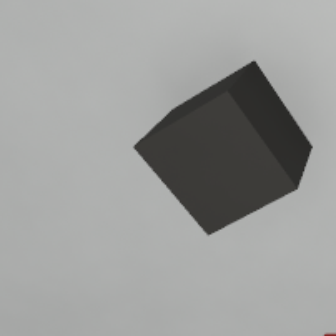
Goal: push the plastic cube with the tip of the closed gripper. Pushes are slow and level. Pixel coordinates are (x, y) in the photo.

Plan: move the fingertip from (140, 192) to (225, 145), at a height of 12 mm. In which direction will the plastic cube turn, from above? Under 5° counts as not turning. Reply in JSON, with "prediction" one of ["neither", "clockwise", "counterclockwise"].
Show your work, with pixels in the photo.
In the photo, it goes mostly right.
The center of mass is at (231, 146). Projected to the push's height, it's at (238, 136).
The push's line passes through the center of mass.
Pushing right, through the center of mass, slides it with almost no turn.
Answer: {"prediction": "neither"}
